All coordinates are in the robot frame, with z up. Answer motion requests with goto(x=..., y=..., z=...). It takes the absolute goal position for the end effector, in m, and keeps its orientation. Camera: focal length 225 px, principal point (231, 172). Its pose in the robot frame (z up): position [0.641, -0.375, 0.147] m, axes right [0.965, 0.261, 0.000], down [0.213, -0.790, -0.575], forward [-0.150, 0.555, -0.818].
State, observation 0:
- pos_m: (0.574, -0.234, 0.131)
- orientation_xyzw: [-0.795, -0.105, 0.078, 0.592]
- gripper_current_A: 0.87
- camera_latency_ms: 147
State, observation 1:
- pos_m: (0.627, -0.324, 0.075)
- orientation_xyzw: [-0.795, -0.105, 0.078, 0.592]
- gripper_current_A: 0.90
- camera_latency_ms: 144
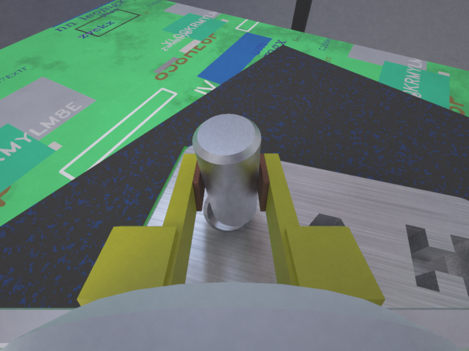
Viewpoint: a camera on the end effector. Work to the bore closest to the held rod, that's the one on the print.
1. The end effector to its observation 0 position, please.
goto(x=0.574, y=-0.234, z=0.131)
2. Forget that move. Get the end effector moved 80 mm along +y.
goto(x=0.627, y=-0.244, z=0.075)
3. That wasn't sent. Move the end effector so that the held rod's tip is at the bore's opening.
goto(x=0.624, y=-0.322, z=0.069)
